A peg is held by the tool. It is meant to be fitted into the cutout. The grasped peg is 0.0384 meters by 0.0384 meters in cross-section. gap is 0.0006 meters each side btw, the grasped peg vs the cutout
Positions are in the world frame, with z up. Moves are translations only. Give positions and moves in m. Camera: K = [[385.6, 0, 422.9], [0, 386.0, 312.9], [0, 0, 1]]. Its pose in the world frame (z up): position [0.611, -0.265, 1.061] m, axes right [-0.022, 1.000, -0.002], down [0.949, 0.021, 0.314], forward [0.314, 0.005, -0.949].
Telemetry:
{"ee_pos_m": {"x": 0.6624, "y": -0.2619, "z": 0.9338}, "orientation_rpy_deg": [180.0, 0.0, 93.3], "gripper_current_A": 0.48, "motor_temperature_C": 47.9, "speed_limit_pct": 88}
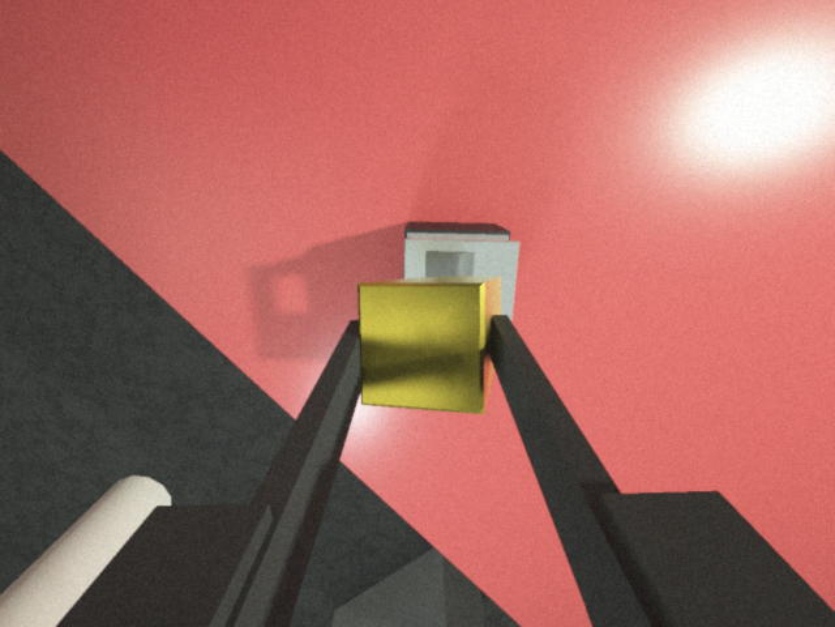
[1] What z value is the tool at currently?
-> 0.9338

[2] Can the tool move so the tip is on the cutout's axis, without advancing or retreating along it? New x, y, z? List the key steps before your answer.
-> Now at {"x": 0.6624, "y": -0.2619, "z": 0.9338}
Move by {"x": 0.0015, "y": -0.0041, "z": 0.0000}
x: 0.6624 + 0.0015 = 0.6639
y: -0.2619 - 0.0041 = -0.2660
z: 0.9338 + 0.0000 = 0.9338
Answer: {"x": 0.6639, "y": -0.2660, "z": 0.9338}
